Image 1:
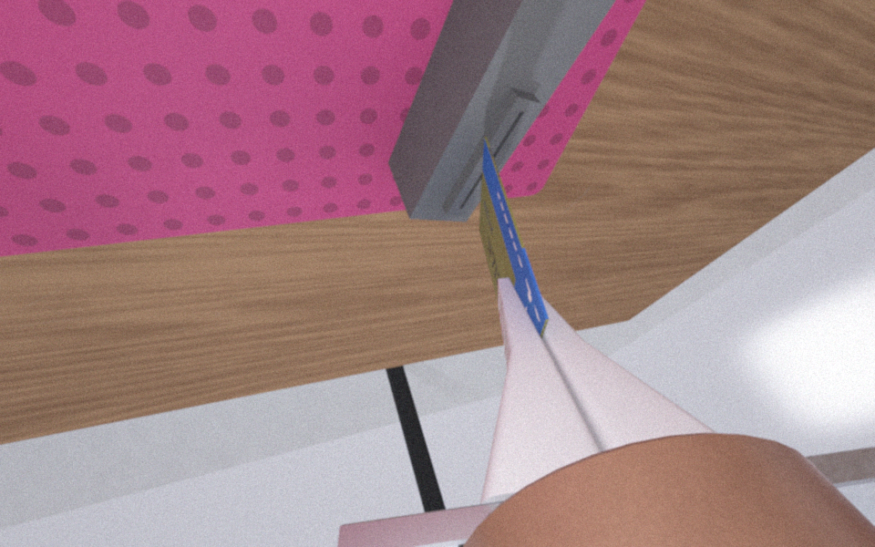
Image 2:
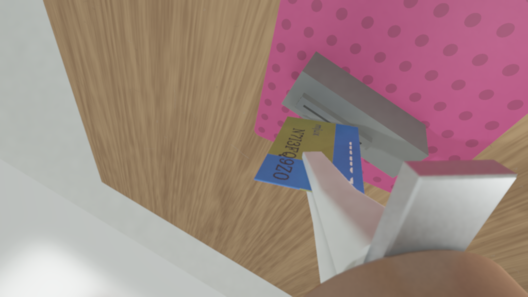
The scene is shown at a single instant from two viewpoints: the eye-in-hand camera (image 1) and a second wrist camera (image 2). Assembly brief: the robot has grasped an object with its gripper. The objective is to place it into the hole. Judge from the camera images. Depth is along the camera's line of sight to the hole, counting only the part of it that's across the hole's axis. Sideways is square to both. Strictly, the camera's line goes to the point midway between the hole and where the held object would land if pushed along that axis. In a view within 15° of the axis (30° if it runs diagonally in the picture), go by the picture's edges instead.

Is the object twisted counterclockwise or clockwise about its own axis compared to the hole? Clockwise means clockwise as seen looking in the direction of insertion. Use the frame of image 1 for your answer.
Counterclockwise
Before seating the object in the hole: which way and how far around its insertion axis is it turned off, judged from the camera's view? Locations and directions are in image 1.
counterclockwise 26.6°
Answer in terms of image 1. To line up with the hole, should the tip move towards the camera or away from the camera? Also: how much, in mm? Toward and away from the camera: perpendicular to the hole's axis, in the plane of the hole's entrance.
Towards, 5.5 mm
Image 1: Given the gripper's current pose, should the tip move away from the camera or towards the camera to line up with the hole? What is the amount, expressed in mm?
Towards, 5.5 mm
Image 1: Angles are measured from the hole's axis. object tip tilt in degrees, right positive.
7.7
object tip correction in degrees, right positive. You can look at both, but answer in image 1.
-7.7
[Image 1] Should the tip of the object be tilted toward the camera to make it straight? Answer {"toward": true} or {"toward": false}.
{"toward": true}
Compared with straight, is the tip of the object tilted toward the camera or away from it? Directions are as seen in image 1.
The tip is tilted 10.9° away from the camera.
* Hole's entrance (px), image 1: [488, 165]
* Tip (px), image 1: [482, 188]
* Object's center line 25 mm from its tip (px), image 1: [493, 227]
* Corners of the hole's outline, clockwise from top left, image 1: [520, 112], [523, 113], [462, 208], [459, 208]
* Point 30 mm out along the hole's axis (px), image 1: [516, 214]
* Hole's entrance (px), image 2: [332, 124]
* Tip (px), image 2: [321, 121]
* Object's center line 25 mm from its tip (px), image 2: [318, 135]
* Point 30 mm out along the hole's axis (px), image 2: [323, 148]
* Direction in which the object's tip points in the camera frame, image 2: [0.28, -0.48, 0.83]
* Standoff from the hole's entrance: 5.2 mm
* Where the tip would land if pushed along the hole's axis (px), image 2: [323, 118]
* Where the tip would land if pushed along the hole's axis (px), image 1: [477, 180]
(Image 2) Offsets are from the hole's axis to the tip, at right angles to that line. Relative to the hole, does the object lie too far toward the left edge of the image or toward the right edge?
It lies too far toward the left edge.
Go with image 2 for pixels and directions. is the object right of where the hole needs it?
no
